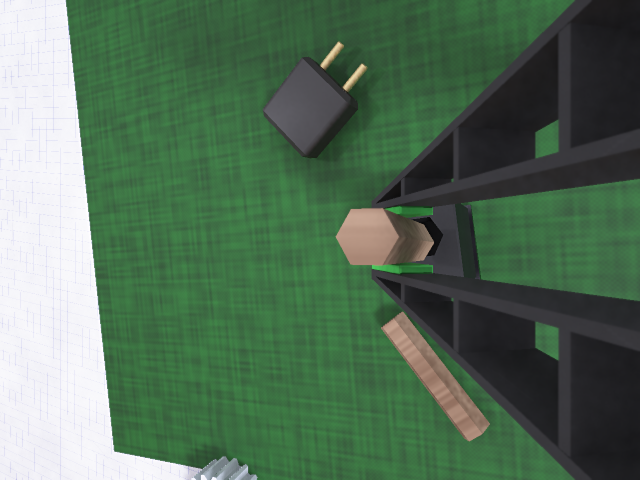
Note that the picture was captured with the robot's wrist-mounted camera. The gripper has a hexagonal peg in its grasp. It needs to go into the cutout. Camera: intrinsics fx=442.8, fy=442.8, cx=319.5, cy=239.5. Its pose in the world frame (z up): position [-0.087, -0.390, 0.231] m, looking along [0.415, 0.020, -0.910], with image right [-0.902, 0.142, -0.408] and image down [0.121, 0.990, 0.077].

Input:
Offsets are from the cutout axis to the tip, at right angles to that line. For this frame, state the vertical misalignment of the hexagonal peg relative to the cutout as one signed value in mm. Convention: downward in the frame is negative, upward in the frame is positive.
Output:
-2.2 mm
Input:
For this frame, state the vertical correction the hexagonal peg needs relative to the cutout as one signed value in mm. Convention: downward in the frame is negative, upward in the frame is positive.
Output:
+2.2 mm
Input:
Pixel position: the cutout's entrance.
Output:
(420, 237)
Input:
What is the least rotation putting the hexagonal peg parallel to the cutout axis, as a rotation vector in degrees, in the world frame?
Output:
[0, 4, 0]
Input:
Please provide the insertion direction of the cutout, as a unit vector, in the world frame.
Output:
[0.00, 0.09, -1.00]
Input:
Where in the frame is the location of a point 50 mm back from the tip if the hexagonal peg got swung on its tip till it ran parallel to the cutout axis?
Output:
(375, 241)
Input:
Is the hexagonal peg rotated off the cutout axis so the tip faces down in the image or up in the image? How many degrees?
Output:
down, 1°
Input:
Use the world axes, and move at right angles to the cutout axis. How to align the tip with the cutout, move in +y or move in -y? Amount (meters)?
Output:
-y, 0.0021 m
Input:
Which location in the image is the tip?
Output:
(413, 242)
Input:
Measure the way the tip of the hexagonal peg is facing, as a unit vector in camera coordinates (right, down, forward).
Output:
[0.36, 0.02, 0.93]
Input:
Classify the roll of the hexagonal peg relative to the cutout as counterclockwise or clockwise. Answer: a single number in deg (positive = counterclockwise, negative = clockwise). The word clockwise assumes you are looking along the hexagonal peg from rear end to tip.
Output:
-7
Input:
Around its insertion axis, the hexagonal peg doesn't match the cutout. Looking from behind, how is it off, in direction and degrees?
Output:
Clockwise by 7°
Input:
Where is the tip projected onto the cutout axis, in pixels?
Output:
(414, 236)
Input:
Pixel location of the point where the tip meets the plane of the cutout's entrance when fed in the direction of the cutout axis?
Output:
(420, 242)
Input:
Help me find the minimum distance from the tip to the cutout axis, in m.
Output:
0.0022 m
